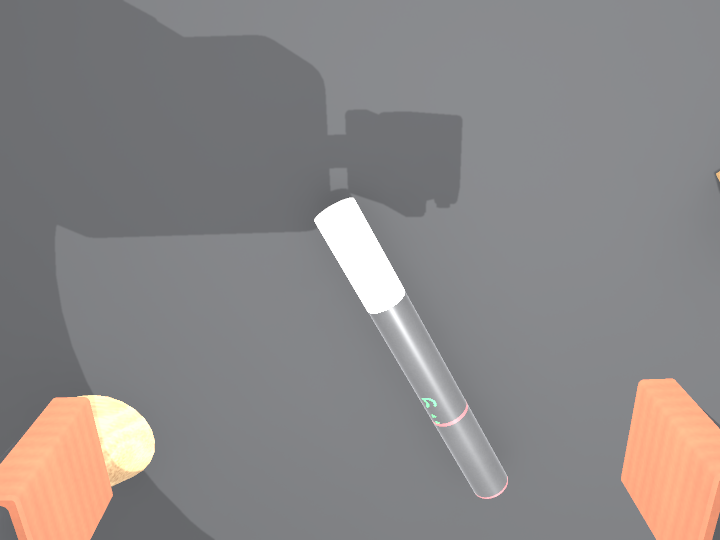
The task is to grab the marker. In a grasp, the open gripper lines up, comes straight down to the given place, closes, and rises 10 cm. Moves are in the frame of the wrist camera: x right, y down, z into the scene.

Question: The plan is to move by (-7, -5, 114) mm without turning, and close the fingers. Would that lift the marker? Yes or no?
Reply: Yes

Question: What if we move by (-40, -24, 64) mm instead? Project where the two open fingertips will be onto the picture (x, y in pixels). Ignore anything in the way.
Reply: (63, 304) and (398, 294)

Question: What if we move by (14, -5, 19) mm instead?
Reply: (202, 398) and (652, 384)
